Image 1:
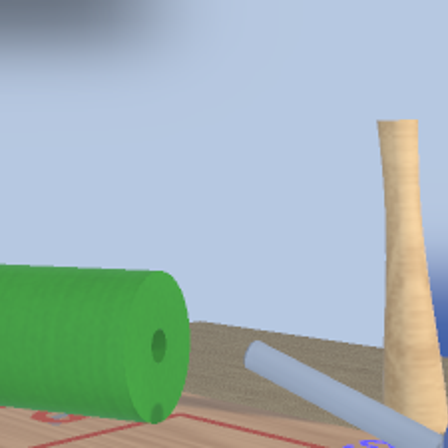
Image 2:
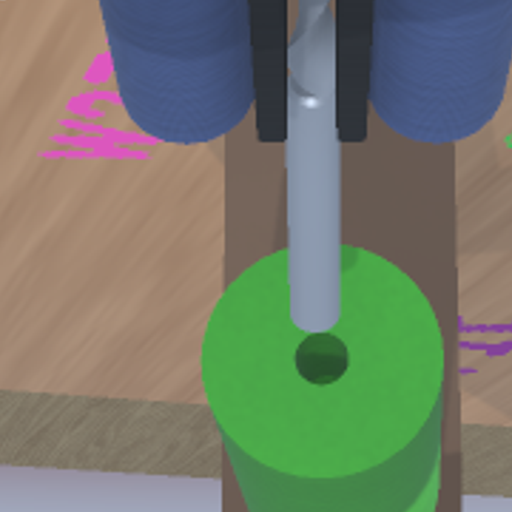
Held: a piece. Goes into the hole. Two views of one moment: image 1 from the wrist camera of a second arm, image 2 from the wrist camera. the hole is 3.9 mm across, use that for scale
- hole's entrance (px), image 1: (159, 346)
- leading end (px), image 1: (249, 352)
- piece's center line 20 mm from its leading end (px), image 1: (415, 439)
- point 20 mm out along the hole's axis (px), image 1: (320, 358)
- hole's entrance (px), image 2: (321, 358)
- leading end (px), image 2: (315, 315)
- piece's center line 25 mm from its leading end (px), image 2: (312, 56)
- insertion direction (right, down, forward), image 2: [0.07, 0.30, 0.95]
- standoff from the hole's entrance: 12 mm
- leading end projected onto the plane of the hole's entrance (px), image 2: (322, 359)
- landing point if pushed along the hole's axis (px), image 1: (158, 345)

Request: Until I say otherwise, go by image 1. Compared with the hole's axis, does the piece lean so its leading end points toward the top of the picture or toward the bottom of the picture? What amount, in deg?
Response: up, 21.7°

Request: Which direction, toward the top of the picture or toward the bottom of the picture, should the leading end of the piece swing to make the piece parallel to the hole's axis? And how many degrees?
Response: down, 21.7°
